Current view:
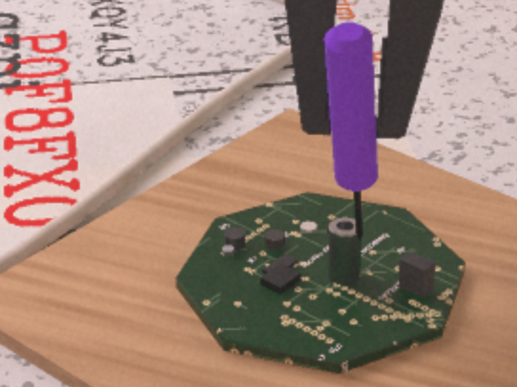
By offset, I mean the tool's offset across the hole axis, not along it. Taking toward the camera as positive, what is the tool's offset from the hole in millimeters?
11.5 mm
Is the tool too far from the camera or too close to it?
Too close to the camera, by 11.5 mm.
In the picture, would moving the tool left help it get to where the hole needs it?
Yes
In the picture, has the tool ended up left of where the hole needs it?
No
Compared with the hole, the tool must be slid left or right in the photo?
Left
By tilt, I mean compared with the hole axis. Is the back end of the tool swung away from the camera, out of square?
No
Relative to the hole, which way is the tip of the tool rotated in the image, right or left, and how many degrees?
Right, 3 degrees
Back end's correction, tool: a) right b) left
a
